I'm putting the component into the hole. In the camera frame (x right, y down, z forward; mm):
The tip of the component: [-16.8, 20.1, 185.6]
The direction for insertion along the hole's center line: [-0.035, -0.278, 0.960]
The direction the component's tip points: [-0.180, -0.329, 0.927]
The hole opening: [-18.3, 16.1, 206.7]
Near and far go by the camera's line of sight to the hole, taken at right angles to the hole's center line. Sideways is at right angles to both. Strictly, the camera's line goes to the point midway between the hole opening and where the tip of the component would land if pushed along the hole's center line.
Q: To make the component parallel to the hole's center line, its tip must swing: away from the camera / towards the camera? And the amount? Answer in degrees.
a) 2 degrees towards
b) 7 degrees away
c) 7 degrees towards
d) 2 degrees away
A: d
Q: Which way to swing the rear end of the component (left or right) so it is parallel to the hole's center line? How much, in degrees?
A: Left, 9 degrees
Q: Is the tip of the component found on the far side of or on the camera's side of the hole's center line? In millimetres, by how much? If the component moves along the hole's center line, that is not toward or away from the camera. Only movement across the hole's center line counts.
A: Camera's side, 2.1 mm
